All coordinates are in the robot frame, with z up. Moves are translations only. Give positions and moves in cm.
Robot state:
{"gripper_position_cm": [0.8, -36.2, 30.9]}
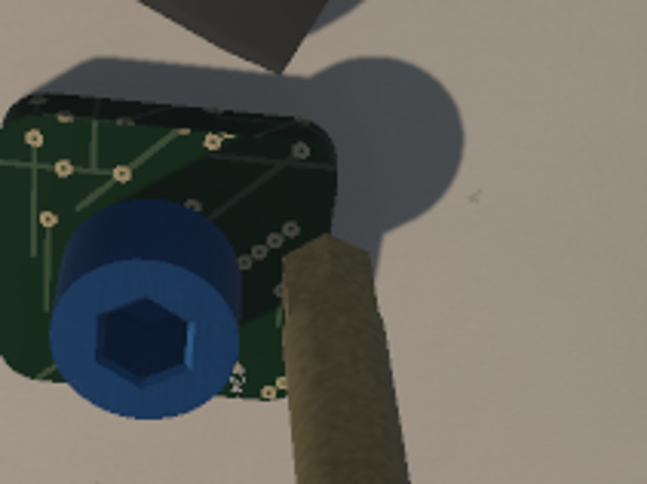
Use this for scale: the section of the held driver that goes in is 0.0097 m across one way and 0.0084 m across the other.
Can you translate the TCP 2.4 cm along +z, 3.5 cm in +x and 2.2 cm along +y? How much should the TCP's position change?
[3.5, 2.2, 2.4]
